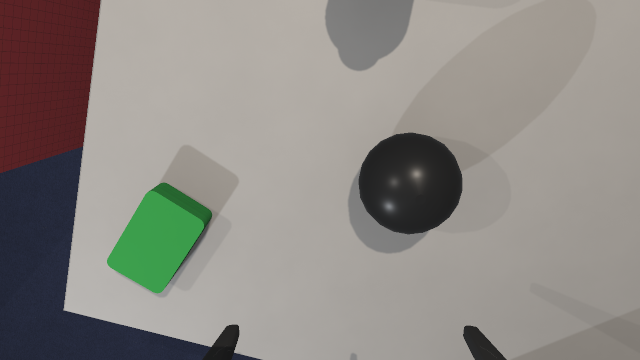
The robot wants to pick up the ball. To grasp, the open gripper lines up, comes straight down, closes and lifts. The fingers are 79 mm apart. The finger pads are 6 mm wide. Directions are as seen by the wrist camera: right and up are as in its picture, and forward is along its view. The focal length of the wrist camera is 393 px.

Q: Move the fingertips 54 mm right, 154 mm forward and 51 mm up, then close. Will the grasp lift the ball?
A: Yes
